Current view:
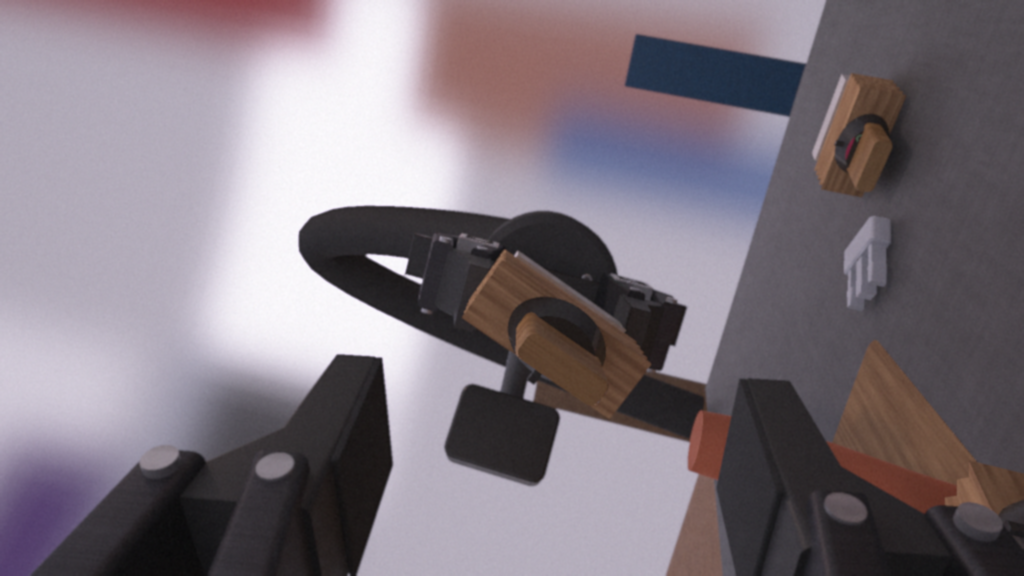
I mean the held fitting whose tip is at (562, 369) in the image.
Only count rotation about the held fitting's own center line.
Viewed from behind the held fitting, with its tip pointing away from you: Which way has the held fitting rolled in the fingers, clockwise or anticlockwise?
Anticlockwise
